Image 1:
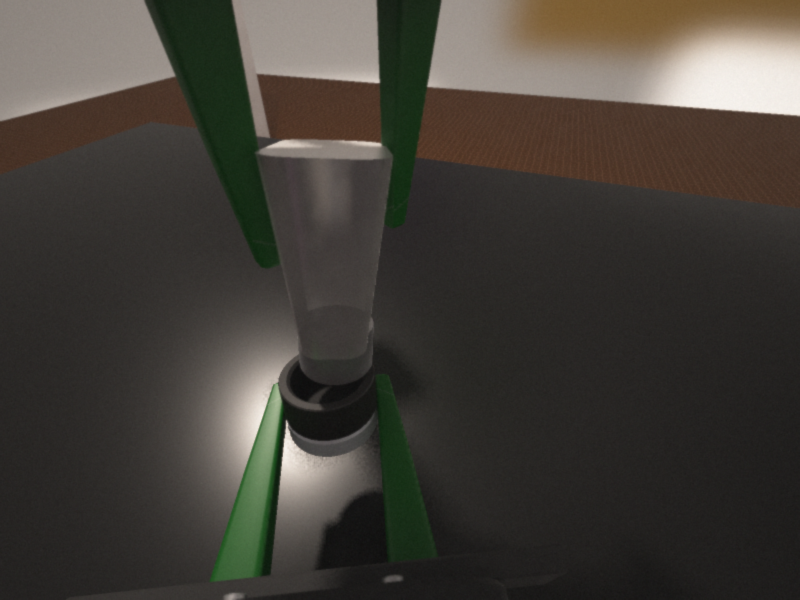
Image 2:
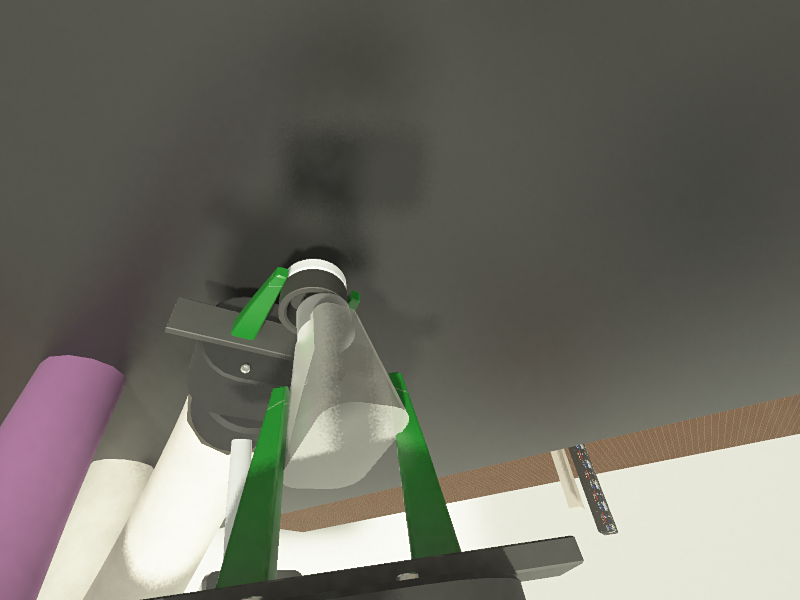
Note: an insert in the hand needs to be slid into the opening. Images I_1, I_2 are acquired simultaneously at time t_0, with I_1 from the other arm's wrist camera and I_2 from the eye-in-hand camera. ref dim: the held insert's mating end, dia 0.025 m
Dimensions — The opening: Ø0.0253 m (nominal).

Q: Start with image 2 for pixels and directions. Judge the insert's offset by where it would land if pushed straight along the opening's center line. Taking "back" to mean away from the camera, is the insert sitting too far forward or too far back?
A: too far forward
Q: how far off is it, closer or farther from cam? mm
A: closer, 2.2 mm
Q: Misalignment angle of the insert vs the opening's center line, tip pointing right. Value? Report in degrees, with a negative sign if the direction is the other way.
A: -6
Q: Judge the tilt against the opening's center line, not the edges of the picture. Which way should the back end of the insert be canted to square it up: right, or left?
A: It should be canted left.
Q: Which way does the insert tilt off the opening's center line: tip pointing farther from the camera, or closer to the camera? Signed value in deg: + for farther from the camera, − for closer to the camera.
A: 2
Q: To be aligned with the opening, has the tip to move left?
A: Yes
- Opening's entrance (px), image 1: (326,373)
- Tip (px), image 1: (336,362)
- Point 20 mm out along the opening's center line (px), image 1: (319,325)
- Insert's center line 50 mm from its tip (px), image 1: (332,221)
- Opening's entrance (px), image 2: (313,314)
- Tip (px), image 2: (323,312)
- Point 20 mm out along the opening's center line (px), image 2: (312,345)
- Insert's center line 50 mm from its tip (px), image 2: (336,400)
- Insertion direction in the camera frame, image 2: [-0.13, -0.65, 0.75]
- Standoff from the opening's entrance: 1.4 mm
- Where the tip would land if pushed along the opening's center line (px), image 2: (323,310)
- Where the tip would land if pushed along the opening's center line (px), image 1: (337,365)
